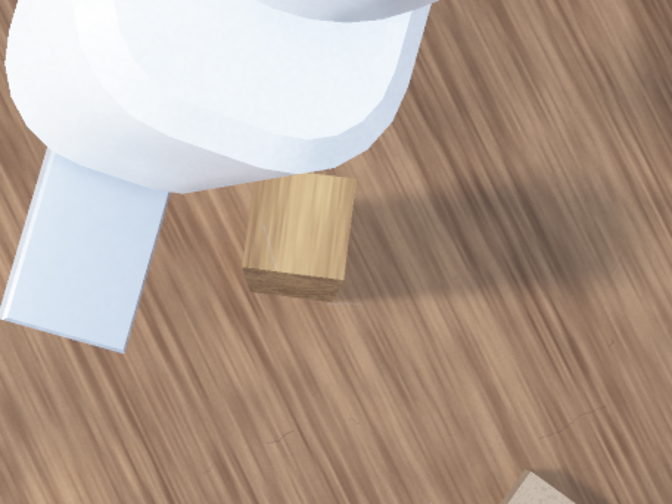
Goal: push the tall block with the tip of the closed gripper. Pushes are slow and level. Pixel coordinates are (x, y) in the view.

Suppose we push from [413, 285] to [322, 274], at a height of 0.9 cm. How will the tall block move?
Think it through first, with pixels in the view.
In the view, it goes mostly left.
The center of mass is at [297, 241]. Projected to the push's height, it's at [296, 253].
The push's line passes below the center of mass.
Pushing left, below the center of mass, turns it clockwise.
Answer: It slides, and turns clockwise by about 15° (seen from above).
